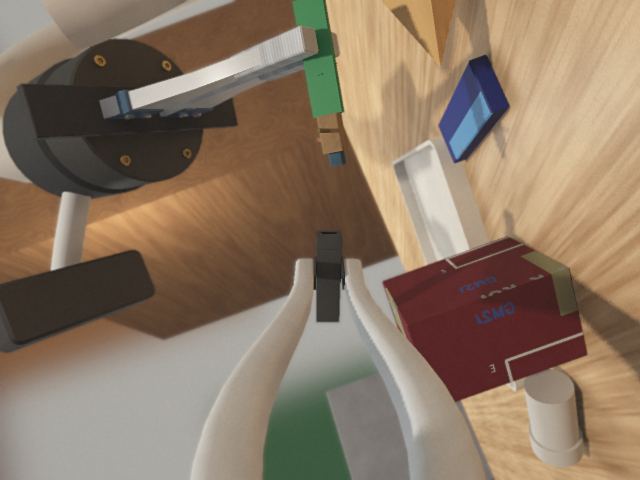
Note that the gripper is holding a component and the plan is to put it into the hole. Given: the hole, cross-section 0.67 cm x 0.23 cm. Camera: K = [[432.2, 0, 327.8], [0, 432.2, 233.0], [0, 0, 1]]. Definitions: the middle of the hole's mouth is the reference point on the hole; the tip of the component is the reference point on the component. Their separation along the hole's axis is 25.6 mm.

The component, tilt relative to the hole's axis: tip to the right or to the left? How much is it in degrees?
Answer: Right, 11 degrees
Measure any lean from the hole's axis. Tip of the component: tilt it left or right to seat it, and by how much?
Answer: Left by 11°
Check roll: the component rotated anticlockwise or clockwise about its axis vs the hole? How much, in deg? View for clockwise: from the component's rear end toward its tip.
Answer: Can't tell exactly from this view: somewhere between 36 degrees clockwise and 8 degrees clockwise. A closer look or another angle would help.
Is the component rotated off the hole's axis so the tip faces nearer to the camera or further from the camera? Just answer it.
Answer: Nearer
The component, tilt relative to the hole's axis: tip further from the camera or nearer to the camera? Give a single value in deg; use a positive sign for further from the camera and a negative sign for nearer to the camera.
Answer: -13
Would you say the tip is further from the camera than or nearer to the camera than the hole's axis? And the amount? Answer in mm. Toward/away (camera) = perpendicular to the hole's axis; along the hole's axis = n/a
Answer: Further, 0.7 mm
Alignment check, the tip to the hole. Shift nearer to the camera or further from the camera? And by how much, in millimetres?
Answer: Nearer, 0.7 mm
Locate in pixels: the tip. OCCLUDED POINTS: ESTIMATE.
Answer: (337, 165)
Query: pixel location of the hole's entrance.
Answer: (329, 232)
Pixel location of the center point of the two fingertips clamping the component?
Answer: (321, 41)
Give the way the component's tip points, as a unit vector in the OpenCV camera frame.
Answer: [0.18, 0.97, 0.17]
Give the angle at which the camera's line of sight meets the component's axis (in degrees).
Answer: 89 degrees
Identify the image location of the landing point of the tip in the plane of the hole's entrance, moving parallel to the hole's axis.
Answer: (336, 232)
